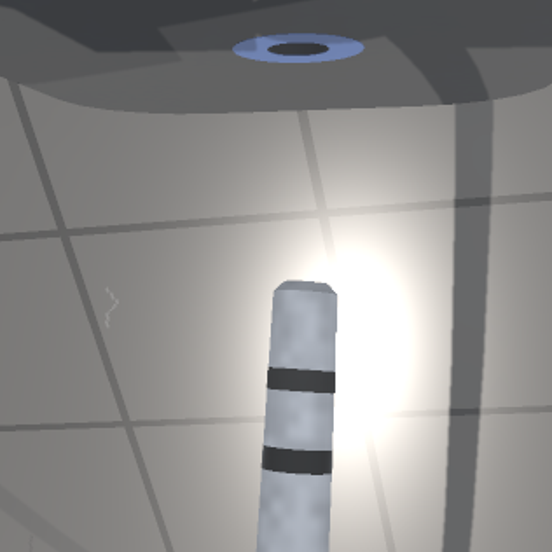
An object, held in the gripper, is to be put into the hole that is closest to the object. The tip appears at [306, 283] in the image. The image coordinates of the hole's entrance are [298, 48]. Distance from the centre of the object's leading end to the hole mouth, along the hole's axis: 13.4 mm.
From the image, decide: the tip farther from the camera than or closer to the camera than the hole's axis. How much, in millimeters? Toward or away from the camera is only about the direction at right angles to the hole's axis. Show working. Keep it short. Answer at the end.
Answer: Tip at [306, 283], hole at [298, 48]
Gap along the axis ≈ 13.4 mm
Pushed straight in, it lands at [302, 41]
Its miss has a component of 7.6 px closer to the camera
Scale that way ≈ 3.67 px/mm
Offset = 7.6 / 3.67 = 2.1 mm
Answer: 2.1 mm closer
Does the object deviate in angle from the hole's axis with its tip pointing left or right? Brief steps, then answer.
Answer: Tip at [306, 283]
10 mm back along its center line: [295, 501]
If it were straight, that would be at [309, 496]
The difference has a component of 14.6 px left
At about 20.1 px/mm, that's 14.6 / 20.1 = 0.7 mm
Its tail end leans asin(0.7 / 10) = 4° that way, so its tip points right
Answer: right
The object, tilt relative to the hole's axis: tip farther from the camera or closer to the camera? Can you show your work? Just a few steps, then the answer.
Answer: If it were straight, the object would be seen about 92° from end-on
It's seen about 85° from end-on
Its tail end leans 92 - 85 = 7° closer to the camera, so its tip points farther from the camera
Answer: farther
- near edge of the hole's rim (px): [298, 41]
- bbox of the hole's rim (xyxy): [267, 41, 329, 55]
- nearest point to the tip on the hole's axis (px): [301, 281]
